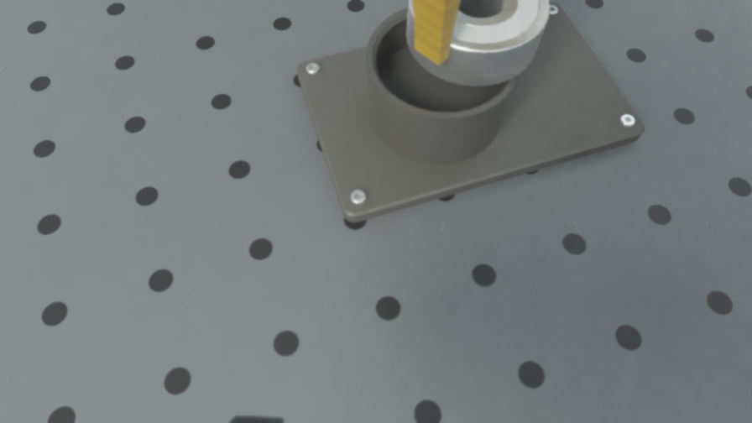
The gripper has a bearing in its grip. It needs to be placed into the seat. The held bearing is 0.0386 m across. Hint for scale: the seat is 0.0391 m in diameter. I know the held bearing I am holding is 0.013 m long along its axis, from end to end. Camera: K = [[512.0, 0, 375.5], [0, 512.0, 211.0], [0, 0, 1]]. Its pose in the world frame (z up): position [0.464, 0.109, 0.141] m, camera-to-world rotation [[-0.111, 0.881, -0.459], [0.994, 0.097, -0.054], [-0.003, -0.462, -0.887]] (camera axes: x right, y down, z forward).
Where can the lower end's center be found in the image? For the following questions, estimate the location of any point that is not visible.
(471, 35)
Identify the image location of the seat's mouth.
(442, 56)
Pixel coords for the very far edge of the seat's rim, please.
(451, 10)
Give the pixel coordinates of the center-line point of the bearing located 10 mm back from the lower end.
(477, 8)
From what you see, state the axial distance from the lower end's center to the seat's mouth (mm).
1.0
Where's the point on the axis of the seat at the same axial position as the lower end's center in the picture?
(442, 53)
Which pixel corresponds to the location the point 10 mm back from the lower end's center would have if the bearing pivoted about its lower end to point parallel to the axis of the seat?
(477, 8)
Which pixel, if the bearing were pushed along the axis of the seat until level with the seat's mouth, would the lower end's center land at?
(470, 38)
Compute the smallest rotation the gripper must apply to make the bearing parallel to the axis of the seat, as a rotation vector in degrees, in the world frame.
[0, 0, 0]
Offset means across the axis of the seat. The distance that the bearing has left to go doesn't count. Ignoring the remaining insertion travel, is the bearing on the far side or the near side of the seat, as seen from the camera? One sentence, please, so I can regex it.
It is on the far side.
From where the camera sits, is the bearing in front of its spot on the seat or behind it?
behind
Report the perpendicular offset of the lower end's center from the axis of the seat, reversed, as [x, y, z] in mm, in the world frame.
[8.1, -8.0, 0.0]
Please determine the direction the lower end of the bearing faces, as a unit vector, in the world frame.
[0.00, 0.00, -1.00]
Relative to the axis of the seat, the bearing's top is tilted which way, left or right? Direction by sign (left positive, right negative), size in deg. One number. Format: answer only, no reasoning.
0
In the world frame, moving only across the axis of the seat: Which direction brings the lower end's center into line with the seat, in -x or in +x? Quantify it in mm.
8.1 mm +x
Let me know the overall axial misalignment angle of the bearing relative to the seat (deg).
0
